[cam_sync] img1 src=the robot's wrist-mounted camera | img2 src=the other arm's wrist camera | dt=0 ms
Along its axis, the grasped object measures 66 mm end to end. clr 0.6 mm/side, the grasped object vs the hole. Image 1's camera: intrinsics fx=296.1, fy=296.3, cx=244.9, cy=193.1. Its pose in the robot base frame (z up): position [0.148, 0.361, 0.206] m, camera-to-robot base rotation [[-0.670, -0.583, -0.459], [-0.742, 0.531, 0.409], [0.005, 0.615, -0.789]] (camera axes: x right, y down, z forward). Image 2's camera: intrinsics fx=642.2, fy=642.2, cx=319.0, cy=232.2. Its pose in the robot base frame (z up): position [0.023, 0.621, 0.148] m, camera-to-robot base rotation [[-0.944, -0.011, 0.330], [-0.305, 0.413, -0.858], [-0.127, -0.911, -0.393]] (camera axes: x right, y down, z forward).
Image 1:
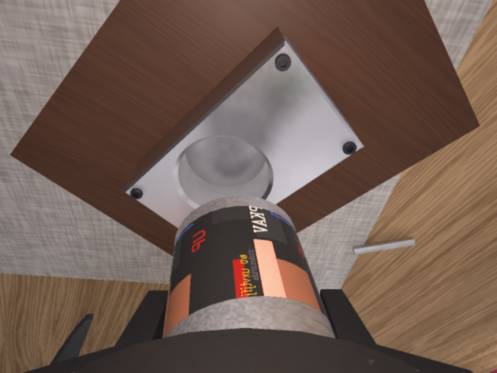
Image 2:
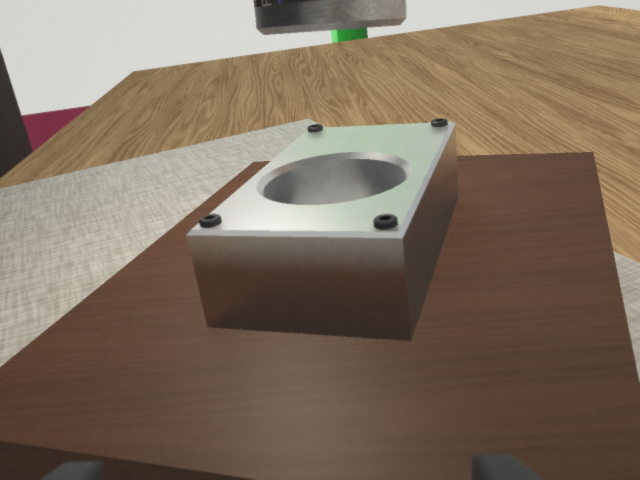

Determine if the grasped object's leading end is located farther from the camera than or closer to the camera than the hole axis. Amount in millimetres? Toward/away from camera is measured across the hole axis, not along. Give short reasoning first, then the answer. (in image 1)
Image 1: leading end at (235, 241), hole at (223, 180)
Image 2: leading end at (331, 30), hole at (333, 175)
Let g be the gap along the axis, d the offset away from image 1's camera, and s the offset to the right in image 1
s ≈ 7.0 mm
In image 1 it looks 23.4 mm out along the axis: 0.58 g + 0.81 d - 0.03 s = 23.4
In image 2 it looks 45.0 mm out along the axis: 0.95 g - 0.29 d + 0.13 s = 45.0
Solving: g = 45.4 mm, d = -3.4 mm
So: 3.4 mm closer
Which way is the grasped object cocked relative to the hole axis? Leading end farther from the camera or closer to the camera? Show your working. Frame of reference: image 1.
Leading end at (235, 241)
30 mm back along its center line: (243, 308)
If it were straight, that would be at (234, 312)
The difference has a component of 3.6 px closer to the camera
At about 1.76 px/mm, that's 3.6 / 1.76 = 2.0 mm
Its rear end leans asin(2.0 / 30) = 4° that way, so its leading end points farther from the camera
So: Farther
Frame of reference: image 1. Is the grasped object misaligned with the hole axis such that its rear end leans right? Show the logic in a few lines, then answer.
Leading end at (235, 241)
30 mm back along its center line: (243, 308)
If it were straight, that would be at (234, 312)
The difference has a component of 9.4 px right
At about 3.2 px/mm, that's 9.4 / 3.2 = 2.9 mm
Its rear end leans asin(2.9 / 30) = 6° that way, so its leading end points left
So: Yes
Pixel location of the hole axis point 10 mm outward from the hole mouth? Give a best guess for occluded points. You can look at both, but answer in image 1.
(222, 192)
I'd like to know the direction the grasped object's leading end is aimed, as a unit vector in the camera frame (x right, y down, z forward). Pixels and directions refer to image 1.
[-0.11, -0.56, 0.82]
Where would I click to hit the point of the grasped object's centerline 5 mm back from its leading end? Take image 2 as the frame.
(330, 13)
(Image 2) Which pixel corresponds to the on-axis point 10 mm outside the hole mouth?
(329, 146)
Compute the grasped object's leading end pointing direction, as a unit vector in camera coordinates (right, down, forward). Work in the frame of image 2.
[0.07, 0.95, 0.30]
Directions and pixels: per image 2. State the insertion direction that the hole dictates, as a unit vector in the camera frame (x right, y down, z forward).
[0.13, 0.91, 0.39]
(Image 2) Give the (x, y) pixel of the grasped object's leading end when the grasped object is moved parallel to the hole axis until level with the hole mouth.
(347, 168)
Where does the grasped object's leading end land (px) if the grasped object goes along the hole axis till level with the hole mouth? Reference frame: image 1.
(237, 175)
